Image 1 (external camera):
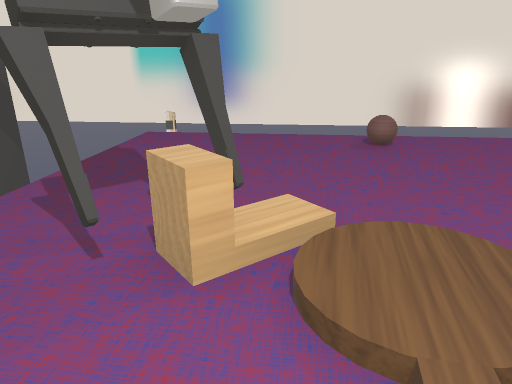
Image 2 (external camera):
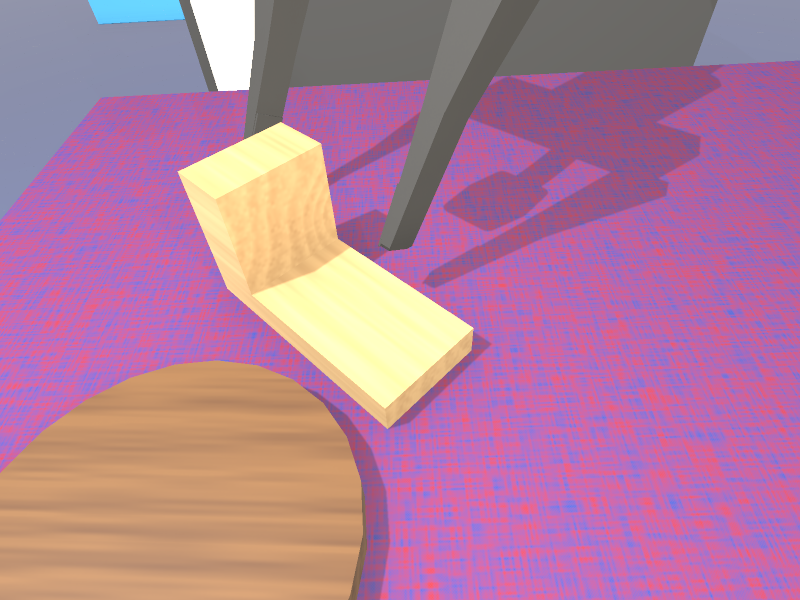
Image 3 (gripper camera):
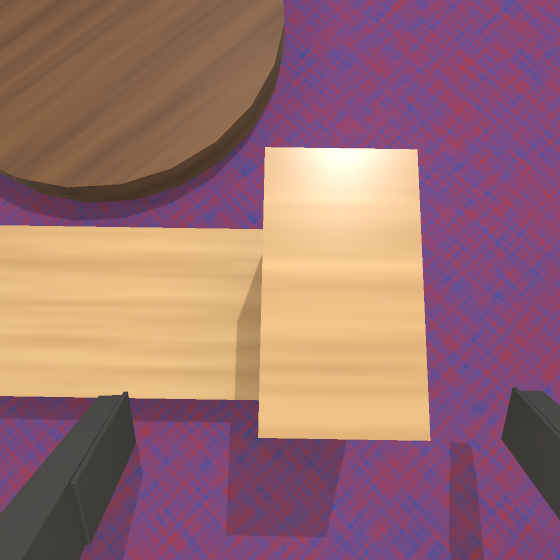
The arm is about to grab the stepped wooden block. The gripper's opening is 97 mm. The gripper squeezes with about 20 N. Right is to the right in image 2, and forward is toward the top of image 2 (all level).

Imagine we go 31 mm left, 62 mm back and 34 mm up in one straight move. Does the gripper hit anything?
No
